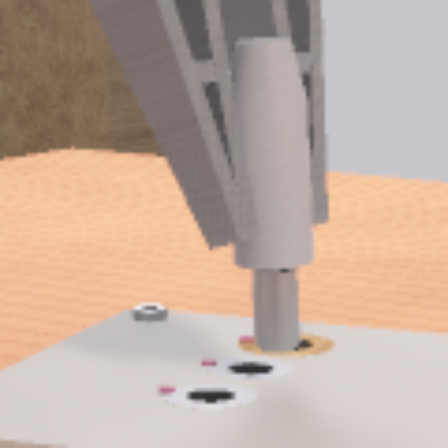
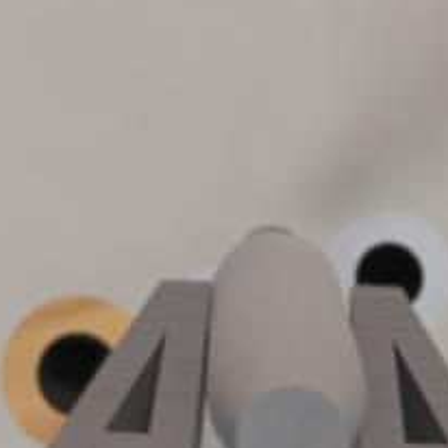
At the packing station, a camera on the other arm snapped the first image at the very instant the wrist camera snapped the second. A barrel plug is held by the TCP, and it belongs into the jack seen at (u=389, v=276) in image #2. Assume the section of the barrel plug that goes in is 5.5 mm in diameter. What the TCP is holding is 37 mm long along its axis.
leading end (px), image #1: x=278, y=349
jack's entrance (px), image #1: x=211, y=396
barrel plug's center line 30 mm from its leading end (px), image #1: x=266, y=103
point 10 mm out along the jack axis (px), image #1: x=211, y=313
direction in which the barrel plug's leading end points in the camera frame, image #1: [0.04, 0.97, 0.24]
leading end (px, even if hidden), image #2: x=270, y=257
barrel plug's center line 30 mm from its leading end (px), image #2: x=286, y=394
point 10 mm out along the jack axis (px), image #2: x=397, y=311
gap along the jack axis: 4.2 mm
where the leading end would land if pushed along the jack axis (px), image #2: x=271, y=244
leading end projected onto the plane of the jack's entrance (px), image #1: x=277, y=382

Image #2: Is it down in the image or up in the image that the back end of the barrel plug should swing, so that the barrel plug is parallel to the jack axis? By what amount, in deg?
up, 1.4°

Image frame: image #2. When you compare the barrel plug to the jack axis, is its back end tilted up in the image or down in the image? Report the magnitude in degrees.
down, 1.4°

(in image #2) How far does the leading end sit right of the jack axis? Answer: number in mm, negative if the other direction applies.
-9.8

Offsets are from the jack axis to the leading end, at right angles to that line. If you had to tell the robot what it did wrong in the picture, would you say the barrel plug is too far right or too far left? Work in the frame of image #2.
I'd say it's too far left.

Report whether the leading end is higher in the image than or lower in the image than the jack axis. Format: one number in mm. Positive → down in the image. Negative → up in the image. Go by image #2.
-2.5

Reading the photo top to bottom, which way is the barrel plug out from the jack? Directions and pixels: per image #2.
Toward the top

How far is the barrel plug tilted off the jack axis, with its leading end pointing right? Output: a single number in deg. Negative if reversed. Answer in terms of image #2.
-3.1

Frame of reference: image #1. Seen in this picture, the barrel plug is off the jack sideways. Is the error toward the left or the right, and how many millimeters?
Toward the right, 8.0 mm

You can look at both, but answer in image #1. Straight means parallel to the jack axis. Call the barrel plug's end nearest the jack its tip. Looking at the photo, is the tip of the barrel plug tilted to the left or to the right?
To the right.

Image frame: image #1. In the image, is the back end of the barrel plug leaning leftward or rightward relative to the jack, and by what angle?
Leftward, 3.1°

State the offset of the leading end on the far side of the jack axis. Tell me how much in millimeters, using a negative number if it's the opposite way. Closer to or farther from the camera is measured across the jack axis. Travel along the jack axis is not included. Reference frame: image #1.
6.1

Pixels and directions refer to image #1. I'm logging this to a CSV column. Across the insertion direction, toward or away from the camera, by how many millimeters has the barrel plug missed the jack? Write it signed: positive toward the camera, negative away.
-6.1
